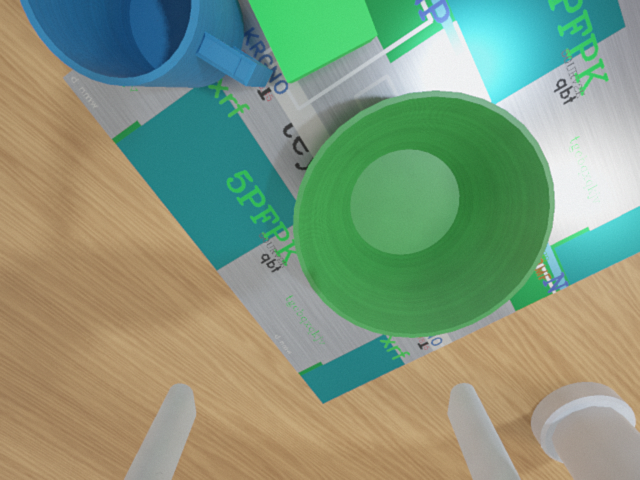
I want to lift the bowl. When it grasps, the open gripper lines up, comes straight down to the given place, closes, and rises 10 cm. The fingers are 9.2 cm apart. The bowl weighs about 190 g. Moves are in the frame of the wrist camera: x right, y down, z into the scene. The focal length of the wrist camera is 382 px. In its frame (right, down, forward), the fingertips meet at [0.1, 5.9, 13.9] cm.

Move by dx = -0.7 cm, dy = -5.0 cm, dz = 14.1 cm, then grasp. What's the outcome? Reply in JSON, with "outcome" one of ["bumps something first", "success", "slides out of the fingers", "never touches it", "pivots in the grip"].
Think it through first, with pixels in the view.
Open fingertips: [248, 251] and [373, 251]
Their height above the table: 4.0 cm
Way in: clear.
The fingers overlap it by 2.2 cm from their tips.
Width at the pads: 2.1 cm
Once gripped, the pads press on it about 25° from head-on.
Weight: about 190 g
Center of mass: [410, 213], 7.6 cm horizontally from the middle of where it's gripped
That's more twist than the pads can resist.
Answer: {"outcome": "pivots in the grip"}
